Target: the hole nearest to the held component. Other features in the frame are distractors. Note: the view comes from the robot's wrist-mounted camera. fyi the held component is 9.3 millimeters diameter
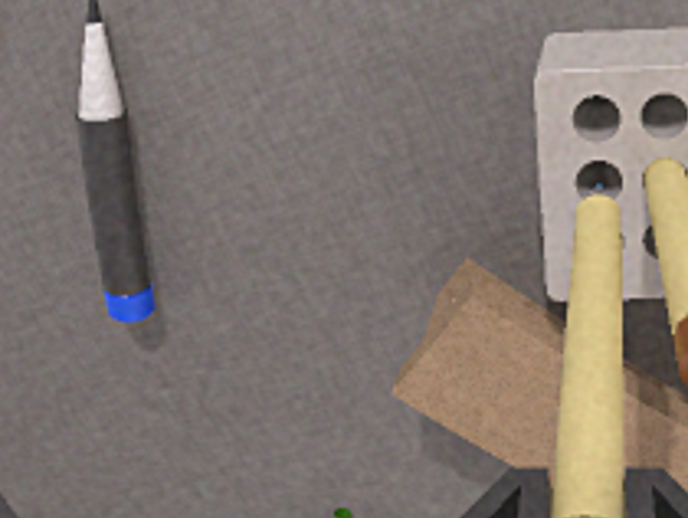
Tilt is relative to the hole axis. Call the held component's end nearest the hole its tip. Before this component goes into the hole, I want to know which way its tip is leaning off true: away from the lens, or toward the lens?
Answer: Toward the lens
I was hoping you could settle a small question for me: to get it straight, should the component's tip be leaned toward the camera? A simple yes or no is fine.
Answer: No
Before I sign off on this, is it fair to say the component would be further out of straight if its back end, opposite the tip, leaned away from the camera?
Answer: Yes
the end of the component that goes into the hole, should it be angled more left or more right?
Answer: left
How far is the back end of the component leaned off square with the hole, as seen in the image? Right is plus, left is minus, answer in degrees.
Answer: -2°
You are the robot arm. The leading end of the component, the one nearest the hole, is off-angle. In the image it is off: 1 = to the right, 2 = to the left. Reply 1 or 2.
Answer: 1
